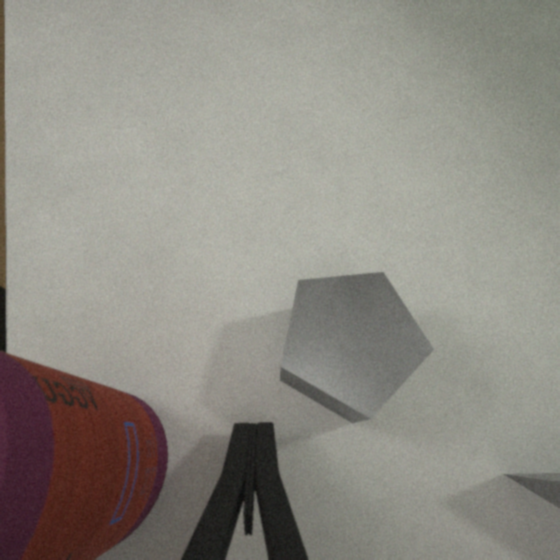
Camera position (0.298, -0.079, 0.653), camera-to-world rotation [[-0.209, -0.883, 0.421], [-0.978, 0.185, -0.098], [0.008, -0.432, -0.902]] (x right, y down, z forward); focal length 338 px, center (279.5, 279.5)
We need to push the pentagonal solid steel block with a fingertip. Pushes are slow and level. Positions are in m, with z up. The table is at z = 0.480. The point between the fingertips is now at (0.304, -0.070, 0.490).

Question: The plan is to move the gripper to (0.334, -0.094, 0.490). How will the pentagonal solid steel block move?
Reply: It slides, and turns clockwise by about 20° (seen from above).
